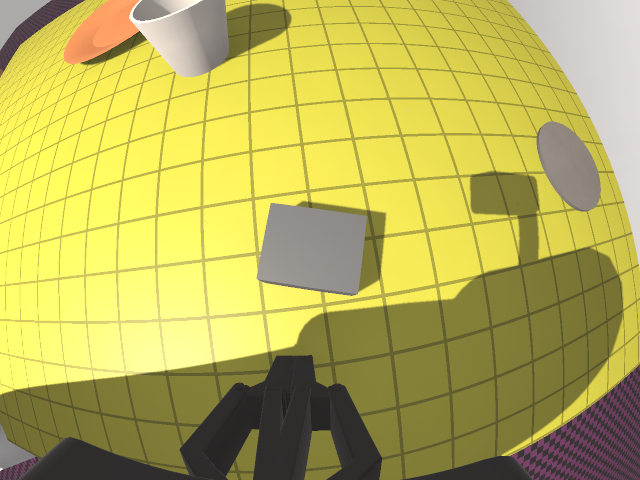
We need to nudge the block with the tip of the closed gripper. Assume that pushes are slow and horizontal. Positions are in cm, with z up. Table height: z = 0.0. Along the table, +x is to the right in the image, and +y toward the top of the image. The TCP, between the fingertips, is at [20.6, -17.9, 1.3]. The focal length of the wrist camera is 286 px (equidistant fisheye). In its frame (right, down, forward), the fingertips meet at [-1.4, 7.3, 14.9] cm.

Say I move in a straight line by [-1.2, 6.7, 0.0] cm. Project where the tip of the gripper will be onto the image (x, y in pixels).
[274, 252]

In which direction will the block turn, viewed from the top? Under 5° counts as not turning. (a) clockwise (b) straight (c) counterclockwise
a

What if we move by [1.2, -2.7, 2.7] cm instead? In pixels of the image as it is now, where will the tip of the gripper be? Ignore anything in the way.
[316, 432]

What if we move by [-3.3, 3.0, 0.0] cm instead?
[237, 316]
